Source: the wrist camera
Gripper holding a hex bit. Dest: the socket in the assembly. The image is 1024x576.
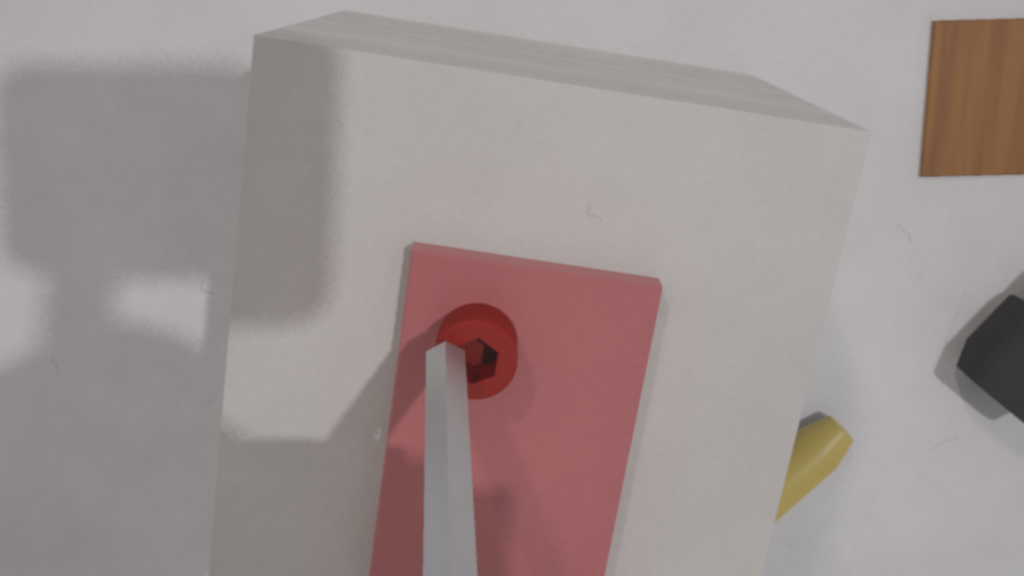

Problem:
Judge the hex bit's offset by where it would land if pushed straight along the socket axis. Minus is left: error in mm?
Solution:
-3.9 mm

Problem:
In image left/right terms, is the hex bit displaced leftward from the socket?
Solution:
Yes

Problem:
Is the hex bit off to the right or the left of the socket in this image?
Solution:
The left

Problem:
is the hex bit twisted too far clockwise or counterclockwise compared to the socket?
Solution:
counterclockwise

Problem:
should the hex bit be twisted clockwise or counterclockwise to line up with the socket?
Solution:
clockwise

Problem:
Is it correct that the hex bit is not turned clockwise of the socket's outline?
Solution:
Yes

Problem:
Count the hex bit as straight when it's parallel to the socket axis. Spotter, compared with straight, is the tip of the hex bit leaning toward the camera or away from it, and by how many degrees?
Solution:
Toward the camera, 7°

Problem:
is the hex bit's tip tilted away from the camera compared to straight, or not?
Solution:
no

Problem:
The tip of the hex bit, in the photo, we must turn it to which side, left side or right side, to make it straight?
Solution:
right

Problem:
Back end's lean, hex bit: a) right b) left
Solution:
a

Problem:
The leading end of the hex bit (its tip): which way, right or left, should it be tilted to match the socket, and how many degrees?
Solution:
Right, 5°
